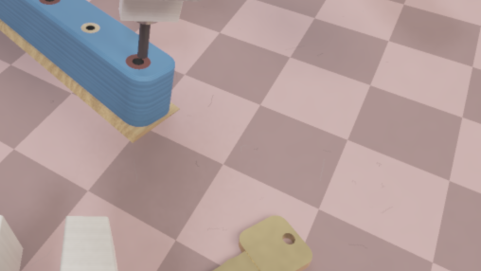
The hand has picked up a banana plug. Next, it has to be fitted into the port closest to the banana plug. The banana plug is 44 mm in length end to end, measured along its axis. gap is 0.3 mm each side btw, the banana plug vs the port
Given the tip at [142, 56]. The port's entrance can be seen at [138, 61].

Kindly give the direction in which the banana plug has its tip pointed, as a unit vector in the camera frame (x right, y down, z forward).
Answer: [-0.07, 0.82, 0.57]
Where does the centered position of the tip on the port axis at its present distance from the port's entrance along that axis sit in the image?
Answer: [138, 53]
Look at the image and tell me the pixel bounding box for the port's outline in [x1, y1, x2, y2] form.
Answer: [132, 58, 144, 65]
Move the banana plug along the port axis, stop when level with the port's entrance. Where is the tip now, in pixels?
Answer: [141, 65]
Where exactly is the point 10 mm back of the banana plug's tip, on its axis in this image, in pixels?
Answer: [144, 34]
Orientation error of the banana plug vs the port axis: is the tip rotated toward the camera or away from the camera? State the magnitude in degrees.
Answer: 0°
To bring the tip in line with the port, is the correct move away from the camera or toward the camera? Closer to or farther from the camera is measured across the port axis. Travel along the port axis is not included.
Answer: Away
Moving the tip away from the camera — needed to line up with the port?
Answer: Yes
